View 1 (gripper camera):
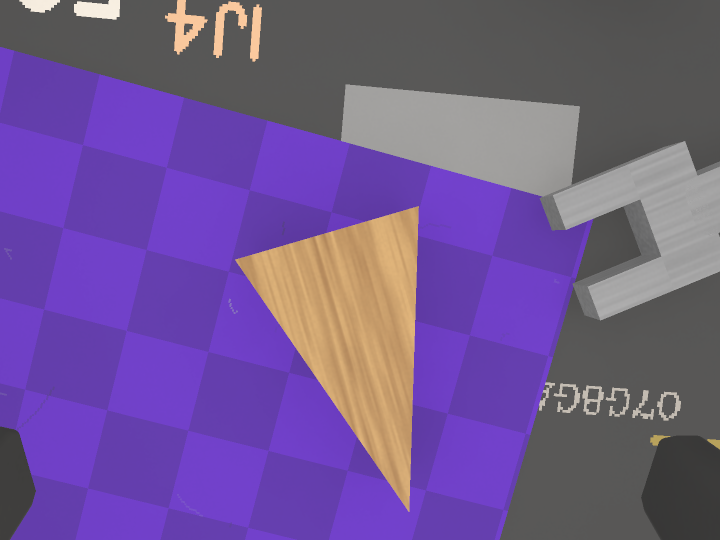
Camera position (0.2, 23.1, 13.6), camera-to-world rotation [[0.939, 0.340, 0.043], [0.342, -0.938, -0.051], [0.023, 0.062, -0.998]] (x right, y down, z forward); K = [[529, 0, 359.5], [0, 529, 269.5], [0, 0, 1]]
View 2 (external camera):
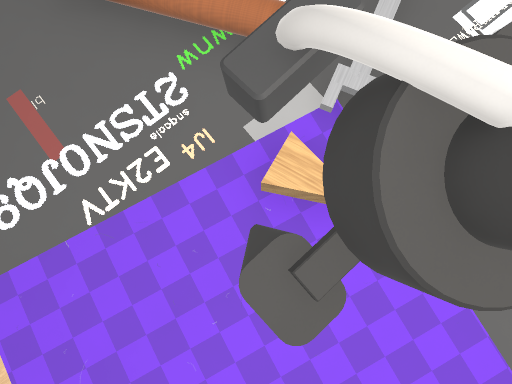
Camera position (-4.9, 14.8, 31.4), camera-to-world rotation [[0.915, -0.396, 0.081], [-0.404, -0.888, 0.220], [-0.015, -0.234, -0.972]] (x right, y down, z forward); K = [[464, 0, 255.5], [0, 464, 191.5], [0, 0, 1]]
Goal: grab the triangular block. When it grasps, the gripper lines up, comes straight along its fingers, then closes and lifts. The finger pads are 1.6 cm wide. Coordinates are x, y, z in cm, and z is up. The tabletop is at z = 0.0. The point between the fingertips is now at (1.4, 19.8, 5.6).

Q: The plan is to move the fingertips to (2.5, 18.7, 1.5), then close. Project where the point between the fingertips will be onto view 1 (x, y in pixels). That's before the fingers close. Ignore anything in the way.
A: (375, 449)

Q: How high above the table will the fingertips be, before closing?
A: 1.5 cm

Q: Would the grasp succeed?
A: Yes

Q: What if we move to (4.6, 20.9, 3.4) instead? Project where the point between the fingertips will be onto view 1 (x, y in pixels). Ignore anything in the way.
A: (517, 416)

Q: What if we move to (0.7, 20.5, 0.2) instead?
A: (330, 341)
